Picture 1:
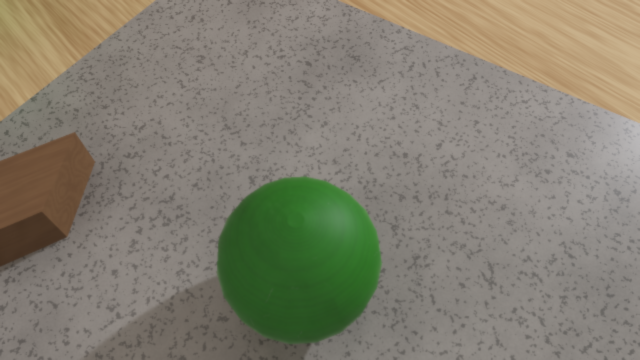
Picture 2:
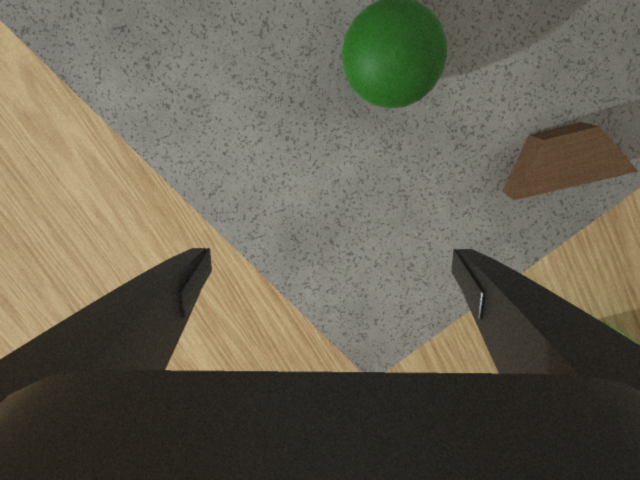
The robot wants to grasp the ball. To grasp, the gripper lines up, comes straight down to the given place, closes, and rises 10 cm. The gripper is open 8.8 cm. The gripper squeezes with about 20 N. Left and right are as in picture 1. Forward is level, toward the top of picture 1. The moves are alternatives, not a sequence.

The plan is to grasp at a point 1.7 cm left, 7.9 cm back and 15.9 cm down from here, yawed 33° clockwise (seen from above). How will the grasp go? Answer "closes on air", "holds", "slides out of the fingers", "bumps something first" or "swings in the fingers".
holds

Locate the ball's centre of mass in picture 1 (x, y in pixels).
[299, 258]

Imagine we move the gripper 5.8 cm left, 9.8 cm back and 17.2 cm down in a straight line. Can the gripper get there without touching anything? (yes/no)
no

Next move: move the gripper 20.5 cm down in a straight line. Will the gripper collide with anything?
Yes.
